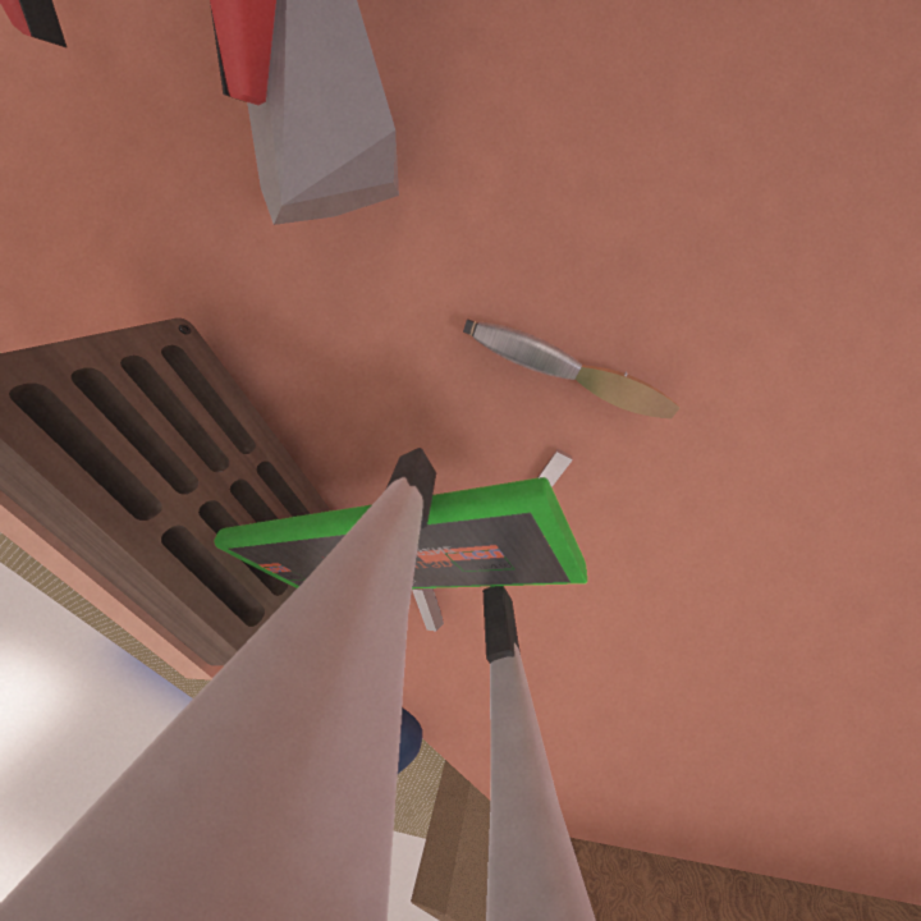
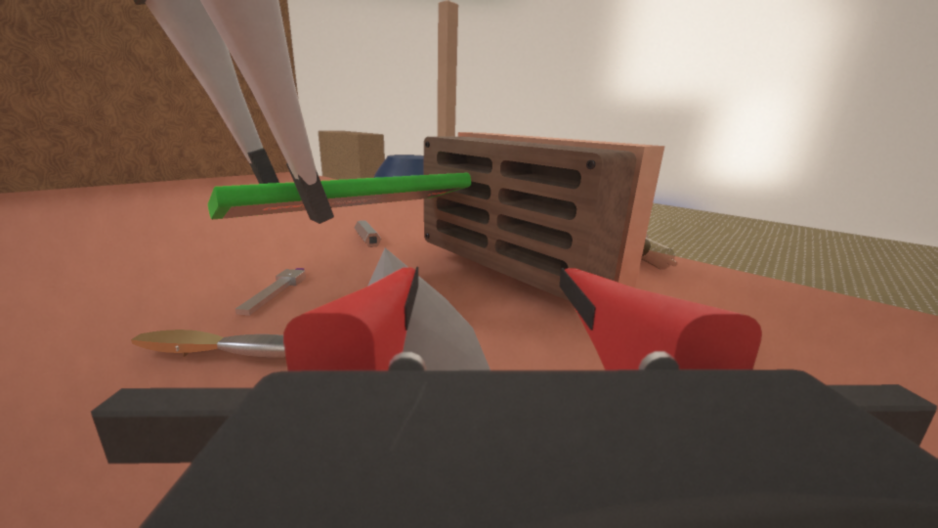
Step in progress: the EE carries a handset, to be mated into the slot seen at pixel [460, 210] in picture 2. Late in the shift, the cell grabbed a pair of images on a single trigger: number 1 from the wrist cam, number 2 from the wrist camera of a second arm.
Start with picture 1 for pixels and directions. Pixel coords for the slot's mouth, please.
[272, 526]

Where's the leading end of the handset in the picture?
[269, 562]

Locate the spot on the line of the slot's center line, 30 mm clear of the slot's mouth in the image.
[313, 516]

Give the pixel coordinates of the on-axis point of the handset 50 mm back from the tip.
[350, 555]

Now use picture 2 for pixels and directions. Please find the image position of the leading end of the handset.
[447, 186]

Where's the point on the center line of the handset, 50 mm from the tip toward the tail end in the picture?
[380, 191]

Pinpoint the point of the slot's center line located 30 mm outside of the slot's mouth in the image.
[425, 215]

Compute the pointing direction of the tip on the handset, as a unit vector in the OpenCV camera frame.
[0.78, -0.19, 0.59]

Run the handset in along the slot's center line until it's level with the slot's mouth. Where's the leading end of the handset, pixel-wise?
[452, 185]

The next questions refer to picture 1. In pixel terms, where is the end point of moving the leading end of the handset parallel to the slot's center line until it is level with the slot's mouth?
[263, 563]

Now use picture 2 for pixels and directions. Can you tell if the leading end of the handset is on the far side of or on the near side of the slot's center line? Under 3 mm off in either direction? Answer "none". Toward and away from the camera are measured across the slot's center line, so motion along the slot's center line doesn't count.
Far side

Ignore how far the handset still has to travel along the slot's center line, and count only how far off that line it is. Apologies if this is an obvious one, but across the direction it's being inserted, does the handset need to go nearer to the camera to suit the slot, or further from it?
nearer

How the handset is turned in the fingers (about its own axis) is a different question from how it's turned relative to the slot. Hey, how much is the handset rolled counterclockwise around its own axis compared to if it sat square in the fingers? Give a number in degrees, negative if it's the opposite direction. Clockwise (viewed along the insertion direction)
+19

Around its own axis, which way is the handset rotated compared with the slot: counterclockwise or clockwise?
Counterclockwise

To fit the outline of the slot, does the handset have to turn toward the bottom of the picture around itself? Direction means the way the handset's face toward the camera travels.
Yes

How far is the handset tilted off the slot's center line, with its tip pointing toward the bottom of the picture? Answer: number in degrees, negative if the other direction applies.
+1

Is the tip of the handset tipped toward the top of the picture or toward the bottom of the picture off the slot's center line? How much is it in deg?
Down, 1°

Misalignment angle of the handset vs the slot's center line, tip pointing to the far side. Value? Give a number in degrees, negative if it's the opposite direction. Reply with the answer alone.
-4

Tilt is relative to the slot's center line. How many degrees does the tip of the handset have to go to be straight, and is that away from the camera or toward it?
4°, away from the camera

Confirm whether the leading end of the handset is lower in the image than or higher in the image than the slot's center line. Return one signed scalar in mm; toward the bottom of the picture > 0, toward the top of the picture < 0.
-17

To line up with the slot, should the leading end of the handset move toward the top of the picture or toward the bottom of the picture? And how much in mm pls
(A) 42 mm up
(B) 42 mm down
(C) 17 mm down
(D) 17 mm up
C

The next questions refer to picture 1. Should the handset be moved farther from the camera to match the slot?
Yes

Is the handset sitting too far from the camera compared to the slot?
No
